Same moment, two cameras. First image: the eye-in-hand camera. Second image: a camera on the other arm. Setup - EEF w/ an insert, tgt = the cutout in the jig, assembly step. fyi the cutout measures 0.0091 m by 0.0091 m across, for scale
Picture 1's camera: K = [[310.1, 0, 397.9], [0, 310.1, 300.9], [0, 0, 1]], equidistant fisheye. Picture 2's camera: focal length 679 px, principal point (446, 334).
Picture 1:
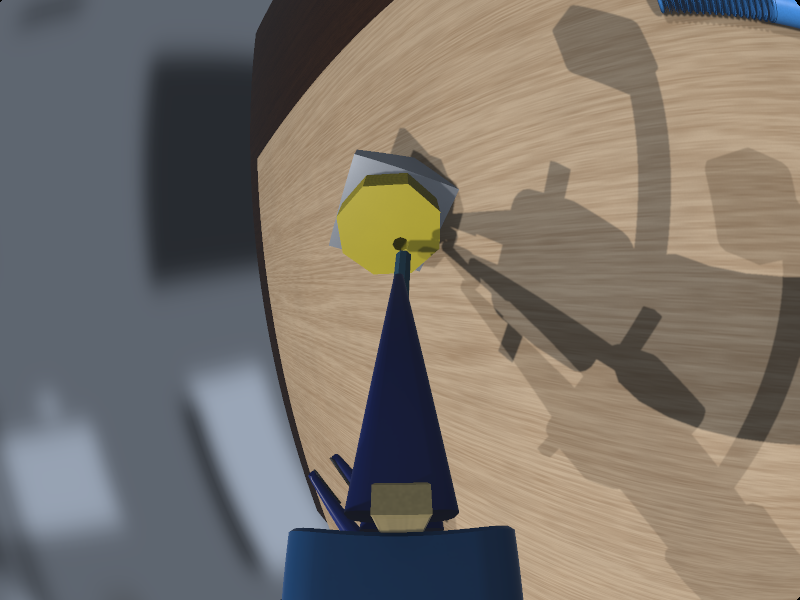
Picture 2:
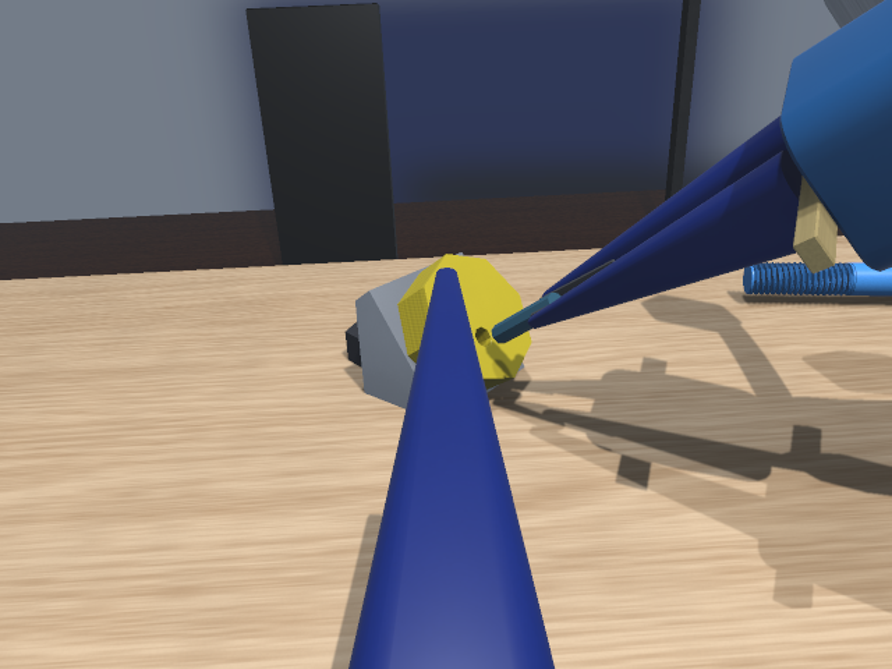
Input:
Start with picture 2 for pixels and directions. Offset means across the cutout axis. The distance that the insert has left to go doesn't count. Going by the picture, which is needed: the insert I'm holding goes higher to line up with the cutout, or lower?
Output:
higher
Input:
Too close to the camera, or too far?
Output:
Too close.
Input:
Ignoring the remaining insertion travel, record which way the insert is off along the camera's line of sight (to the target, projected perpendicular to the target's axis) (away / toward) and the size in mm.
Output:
Toward, 1 mm
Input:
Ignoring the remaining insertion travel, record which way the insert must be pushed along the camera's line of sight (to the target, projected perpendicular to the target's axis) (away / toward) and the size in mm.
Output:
Away, 1 mm
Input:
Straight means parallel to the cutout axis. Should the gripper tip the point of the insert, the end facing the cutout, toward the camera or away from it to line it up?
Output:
Toward the camera
